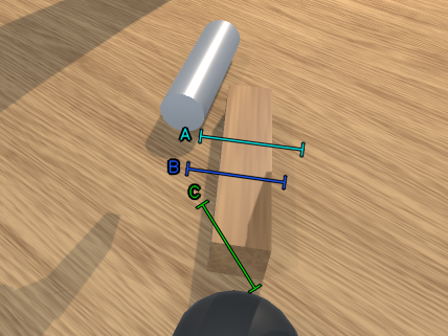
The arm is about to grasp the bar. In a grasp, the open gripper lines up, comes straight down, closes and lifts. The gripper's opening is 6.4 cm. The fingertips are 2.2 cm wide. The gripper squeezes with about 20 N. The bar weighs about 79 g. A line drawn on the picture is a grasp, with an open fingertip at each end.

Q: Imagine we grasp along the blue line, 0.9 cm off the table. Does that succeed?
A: Yes.
